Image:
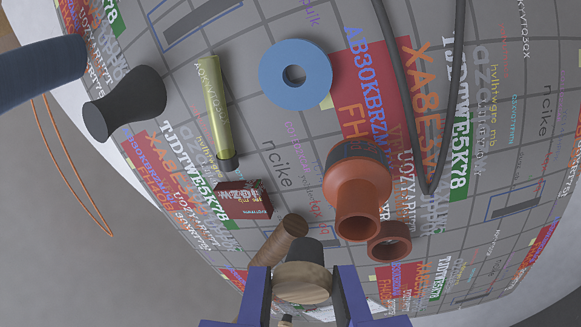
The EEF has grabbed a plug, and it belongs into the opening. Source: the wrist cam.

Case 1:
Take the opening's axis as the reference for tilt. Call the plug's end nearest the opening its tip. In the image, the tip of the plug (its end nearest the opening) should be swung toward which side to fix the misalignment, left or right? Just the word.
right

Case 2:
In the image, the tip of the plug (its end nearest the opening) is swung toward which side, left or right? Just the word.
left

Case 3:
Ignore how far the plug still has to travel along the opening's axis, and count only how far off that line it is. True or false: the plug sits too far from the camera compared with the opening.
True

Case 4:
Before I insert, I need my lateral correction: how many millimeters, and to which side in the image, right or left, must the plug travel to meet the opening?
22.8 mm, right

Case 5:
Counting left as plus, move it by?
-22.8 mm
